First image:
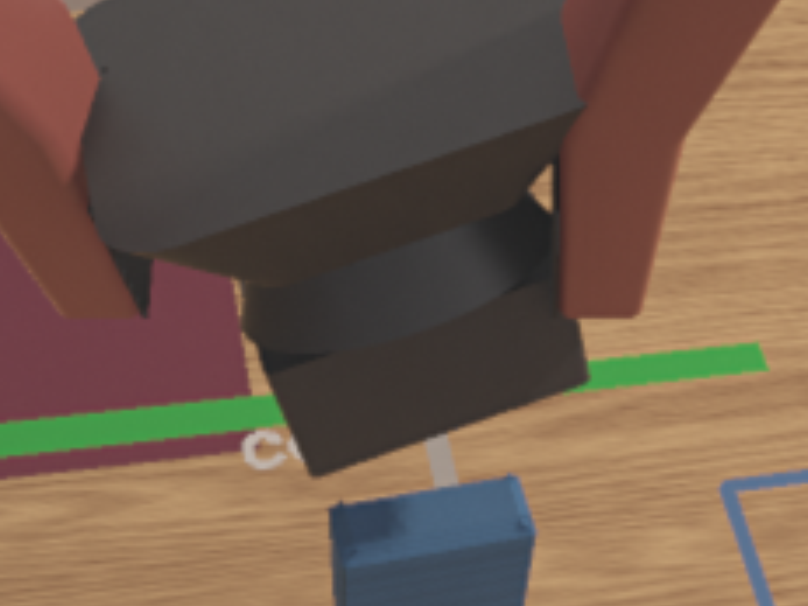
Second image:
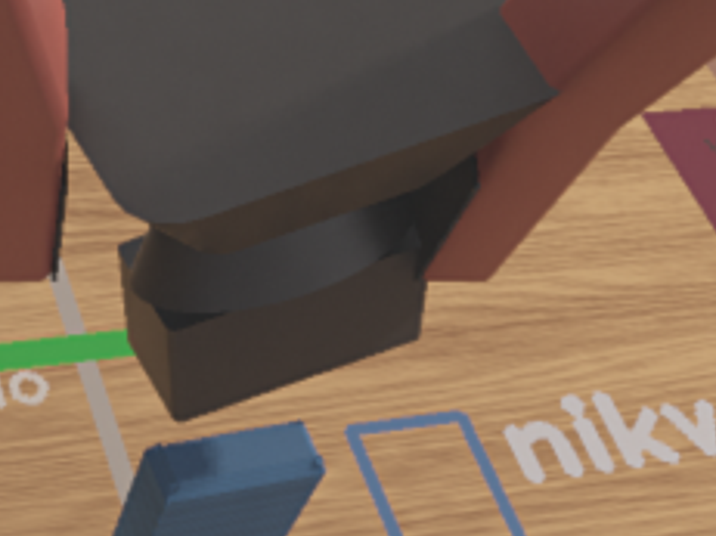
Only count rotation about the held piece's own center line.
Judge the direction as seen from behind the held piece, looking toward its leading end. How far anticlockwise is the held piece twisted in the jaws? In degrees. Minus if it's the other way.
17
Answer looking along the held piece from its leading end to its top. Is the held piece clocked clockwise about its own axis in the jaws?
Yes
